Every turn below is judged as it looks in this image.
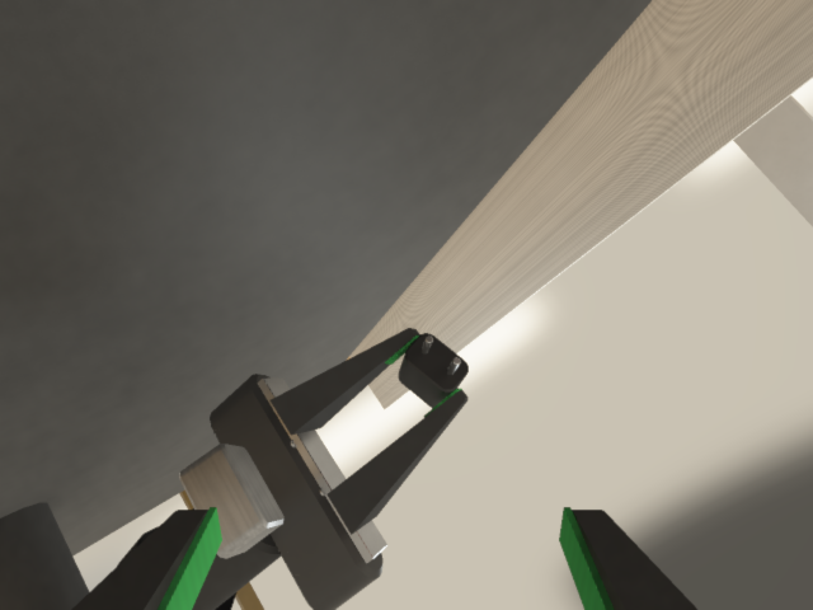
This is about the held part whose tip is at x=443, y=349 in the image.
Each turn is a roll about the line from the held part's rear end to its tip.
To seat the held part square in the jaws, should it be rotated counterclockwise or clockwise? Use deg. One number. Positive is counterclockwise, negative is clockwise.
-15

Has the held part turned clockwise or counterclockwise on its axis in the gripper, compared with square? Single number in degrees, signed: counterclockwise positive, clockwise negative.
15
